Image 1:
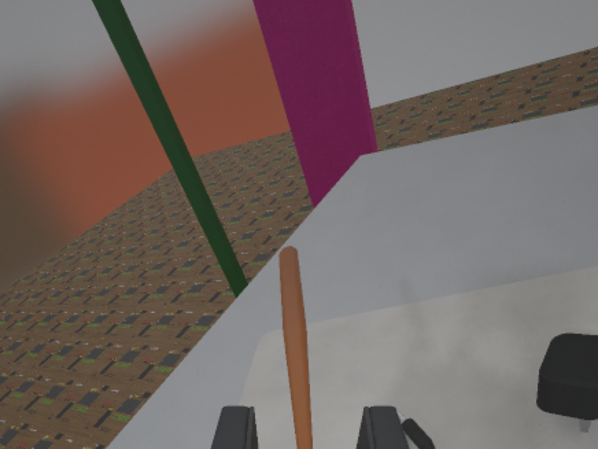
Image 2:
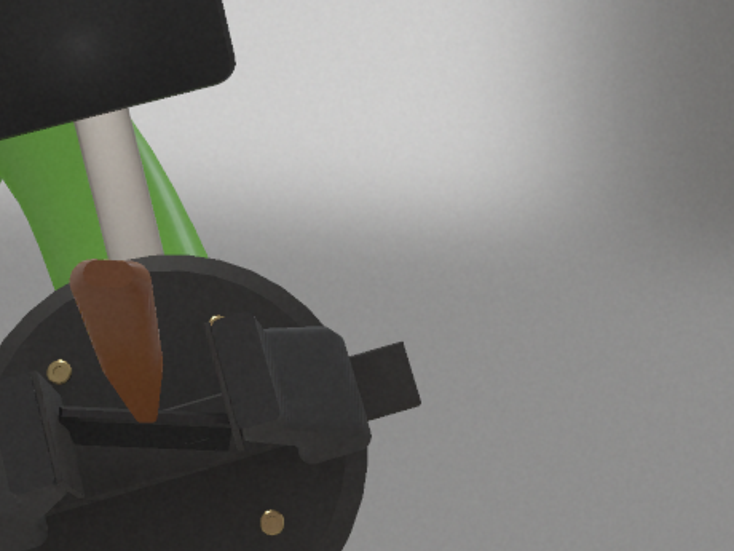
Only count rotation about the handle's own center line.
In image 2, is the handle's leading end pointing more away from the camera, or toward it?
toward

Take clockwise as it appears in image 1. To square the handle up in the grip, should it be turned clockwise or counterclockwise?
clockwise

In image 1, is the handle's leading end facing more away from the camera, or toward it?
away

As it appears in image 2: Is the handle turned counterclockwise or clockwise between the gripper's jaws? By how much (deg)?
clockwise, 19°
